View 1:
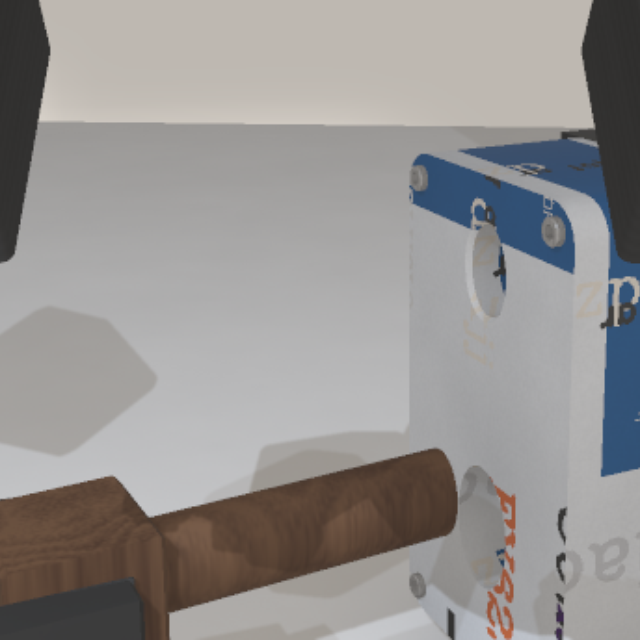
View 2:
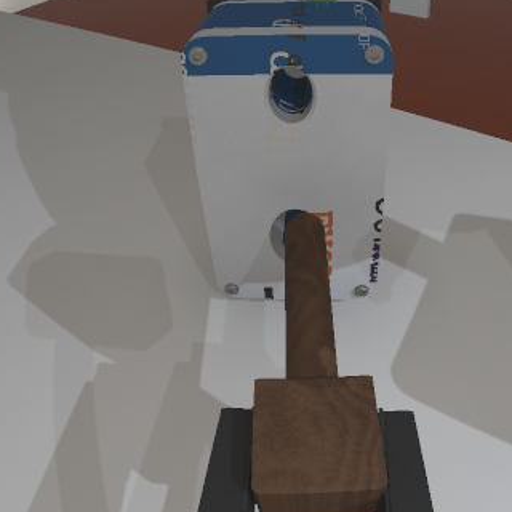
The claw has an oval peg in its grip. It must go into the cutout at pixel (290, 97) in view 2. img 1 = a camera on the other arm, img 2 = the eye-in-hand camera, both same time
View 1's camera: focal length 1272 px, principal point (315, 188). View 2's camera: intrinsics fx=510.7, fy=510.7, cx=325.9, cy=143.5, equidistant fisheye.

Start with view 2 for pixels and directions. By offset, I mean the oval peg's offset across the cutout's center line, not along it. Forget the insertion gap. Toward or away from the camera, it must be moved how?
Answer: Toward the camera
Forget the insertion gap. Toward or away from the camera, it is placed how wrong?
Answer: Too far away from the camera
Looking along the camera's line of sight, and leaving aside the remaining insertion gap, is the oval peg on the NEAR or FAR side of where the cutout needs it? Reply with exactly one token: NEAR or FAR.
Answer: FAR
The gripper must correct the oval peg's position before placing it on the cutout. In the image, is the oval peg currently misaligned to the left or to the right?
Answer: To the right
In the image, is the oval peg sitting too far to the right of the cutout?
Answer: Yes
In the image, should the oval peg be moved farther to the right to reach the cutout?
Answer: No
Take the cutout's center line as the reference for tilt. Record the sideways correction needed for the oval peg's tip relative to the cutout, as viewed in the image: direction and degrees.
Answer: Right, 3.6°
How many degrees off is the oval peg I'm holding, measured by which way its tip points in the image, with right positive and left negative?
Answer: -3.6°
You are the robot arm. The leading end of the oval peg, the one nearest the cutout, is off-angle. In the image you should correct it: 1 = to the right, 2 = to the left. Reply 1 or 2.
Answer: 1
